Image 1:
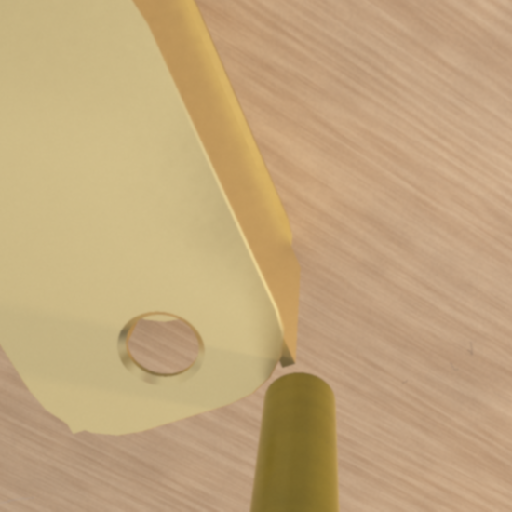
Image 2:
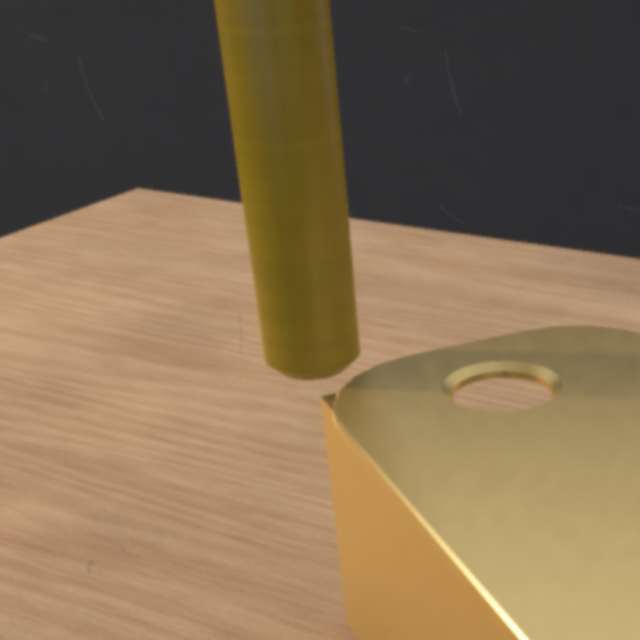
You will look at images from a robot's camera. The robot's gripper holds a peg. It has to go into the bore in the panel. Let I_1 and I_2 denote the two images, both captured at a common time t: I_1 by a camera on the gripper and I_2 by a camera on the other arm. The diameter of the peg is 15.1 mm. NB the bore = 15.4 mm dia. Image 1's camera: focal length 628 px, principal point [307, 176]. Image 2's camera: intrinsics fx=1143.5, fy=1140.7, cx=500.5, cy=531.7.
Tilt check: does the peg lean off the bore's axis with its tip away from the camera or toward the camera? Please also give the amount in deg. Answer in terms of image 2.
0°
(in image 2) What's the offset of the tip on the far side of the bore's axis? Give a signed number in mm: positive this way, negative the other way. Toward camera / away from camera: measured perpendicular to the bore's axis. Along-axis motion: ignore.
11.4
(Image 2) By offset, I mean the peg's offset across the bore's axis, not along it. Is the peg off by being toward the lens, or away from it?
Away from the lens, 11.4 mm.
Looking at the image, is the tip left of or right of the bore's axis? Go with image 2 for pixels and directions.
left
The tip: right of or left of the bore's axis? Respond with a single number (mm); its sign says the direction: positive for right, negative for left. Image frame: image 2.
-28.8
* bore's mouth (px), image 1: [161, 349]
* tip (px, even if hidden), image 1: [300, 395]
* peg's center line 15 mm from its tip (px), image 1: [297, 448]
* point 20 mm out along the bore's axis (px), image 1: [134, 416]
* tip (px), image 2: [313, 365]
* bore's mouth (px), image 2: [502, 385]
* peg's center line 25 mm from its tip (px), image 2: [295, 208]
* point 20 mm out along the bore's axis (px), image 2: [498, 256]
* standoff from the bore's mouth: 0.2 mm
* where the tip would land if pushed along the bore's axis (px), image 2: [314, 366]
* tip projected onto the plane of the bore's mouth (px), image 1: [300, 395]
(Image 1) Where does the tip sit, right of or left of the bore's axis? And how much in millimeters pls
30.6 mm right
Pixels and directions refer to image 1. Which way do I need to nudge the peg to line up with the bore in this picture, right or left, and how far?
Left, 30.6 mm
